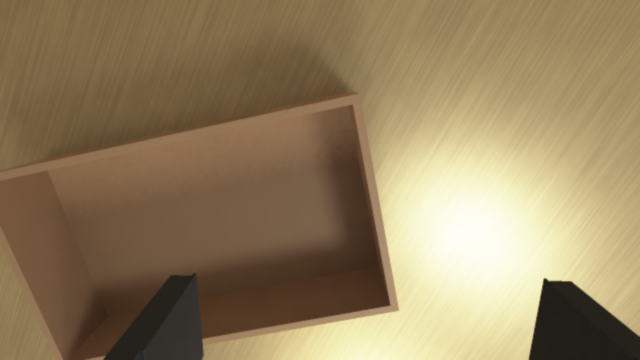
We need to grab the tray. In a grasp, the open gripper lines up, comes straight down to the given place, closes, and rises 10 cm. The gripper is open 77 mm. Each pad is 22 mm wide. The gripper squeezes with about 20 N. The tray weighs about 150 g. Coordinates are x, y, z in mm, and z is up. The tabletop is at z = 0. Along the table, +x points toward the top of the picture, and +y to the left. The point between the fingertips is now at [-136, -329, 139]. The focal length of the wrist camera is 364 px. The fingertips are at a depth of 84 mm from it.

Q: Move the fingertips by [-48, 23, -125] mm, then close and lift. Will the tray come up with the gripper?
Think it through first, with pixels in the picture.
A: Open fingertips: [239, 255] and [367, 256]
Their height above the table: 14 mm
Way in: a finger hits the tray at [383, 266].
Answer: No

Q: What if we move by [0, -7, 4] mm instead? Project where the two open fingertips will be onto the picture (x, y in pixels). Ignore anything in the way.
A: [227, 328] and [581, 334]

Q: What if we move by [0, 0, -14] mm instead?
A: [217, 282] and [505, 287]
